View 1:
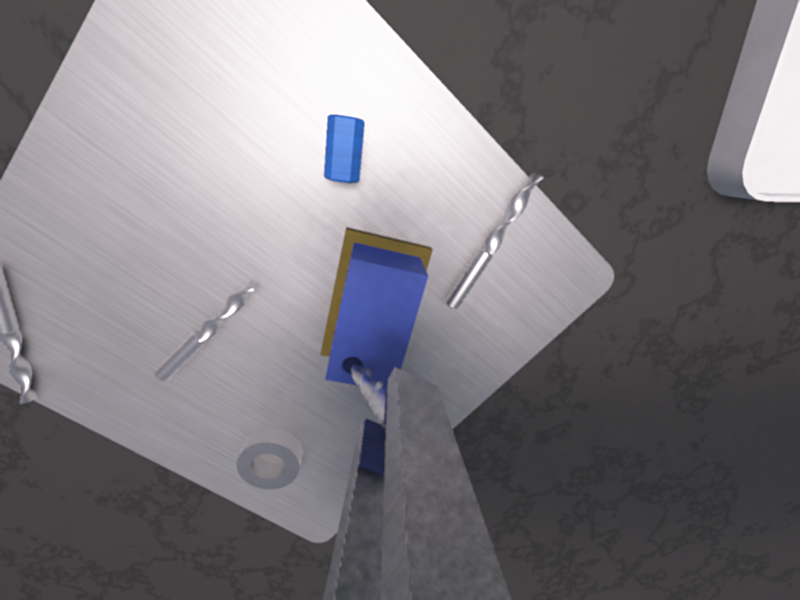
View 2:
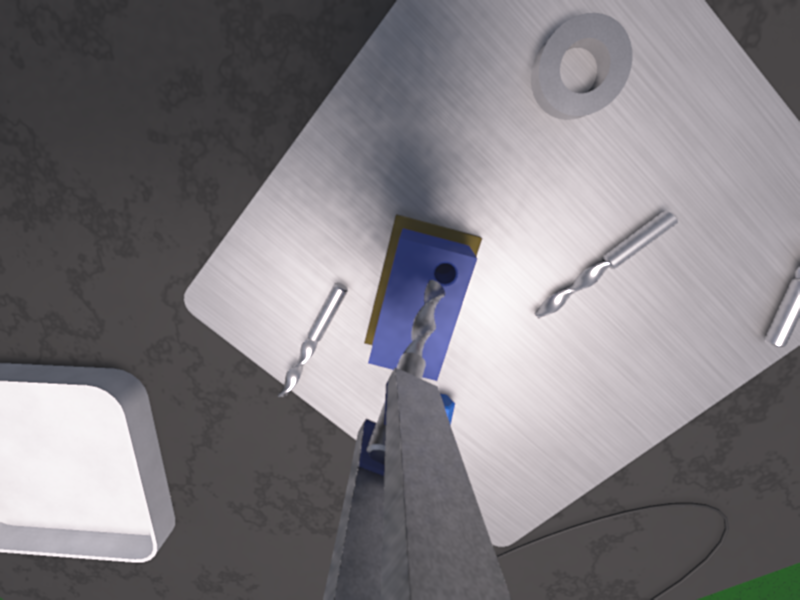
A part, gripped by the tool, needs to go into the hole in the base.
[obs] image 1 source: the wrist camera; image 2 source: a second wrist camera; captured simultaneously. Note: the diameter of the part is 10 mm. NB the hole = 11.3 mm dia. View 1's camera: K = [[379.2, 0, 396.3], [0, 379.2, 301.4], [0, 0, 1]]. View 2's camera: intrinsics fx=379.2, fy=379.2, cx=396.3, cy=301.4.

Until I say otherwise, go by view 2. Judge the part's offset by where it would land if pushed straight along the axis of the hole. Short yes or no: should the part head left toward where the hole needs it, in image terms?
No
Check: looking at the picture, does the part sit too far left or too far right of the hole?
Too far left
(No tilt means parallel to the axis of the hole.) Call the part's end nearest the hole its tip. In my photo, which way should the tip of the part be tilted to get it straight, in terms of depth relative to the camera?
Away from the camera
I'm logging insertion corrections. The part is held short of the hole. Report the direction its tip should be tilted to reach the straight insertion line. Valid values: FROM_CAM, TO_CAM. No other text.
FROM_CAM
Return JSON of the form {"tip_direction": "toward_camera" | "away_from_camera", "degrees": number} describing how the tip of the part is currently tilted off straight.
{"tip_direction": "toward_camera", "degrees": 16}
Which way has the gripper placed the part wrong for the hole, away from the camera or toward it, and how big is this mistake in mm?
Away from the camera, 3 mm.
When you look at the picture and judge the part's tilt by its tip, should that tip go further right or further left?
The tip should go further left.
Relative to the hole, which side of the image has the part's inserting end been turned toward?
Right
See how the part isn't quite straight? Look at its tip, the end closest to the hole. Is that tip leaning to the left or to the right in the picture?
Right
